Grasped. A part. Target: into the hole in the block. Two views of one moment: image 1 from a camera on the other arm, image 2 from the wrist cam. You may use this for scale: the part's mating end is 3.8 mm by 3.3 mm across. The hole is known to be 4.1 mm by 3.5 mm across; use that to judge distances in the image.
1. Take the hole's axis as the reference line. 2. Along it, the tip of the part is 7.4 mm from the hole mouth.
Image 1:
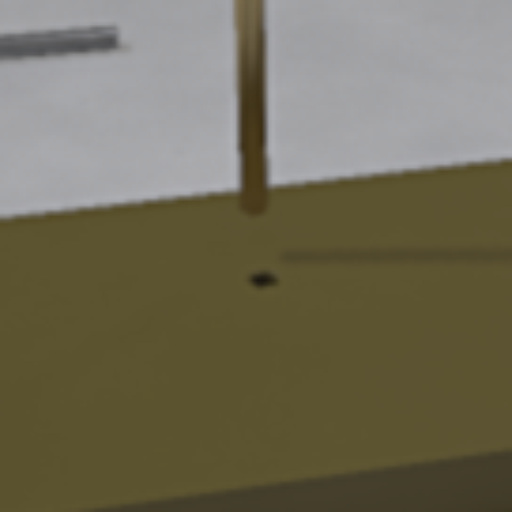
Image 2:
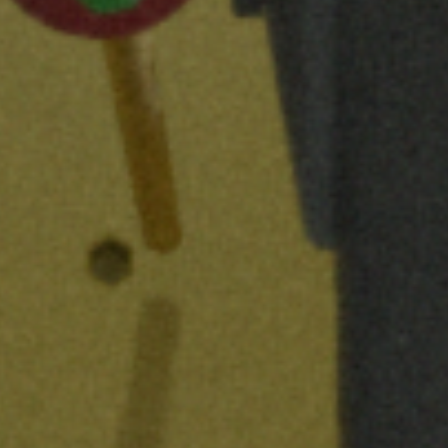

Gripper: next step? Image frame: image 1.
Tilt the part's upper end 5 degrees away from the viewer, pivoting on its lower end. Roll it 2 degrees anticlockwise, as seen from its upper end. Shift the part 1 mm to the right and 5 mm toward the viewer. Then guide it straight in.
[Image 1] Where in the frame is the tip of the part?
(254, 209)
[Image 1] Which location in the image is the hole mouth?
(263, 278)
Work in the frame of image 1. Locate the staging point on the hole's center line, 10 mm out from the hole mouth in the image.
(263, 208)
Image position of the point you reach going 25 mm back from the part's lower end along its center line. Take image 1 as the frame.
(250, 33)
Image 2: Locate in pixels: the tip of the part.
(163, 234)
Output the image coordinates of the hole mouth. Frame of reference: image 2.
(109, 260)
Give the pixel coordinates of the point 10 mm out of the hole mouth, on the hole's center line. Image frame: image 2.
(111, 229)
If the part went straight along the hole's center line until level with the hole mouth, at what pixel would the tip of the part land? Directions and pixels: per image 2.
(160, 257)
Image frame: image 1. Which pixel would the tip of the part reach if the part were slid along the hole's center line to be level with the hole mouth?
(254, 259)
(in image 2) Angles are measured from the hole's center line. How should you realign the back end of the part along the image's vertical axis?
Tilt it down
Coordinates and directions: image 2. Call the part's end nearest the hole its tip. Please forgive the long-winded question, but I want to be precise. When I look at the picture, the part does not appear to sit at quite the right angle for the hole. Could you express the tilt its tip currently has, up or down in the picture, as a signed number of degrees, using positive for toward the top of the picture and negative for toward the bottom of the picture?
-2°
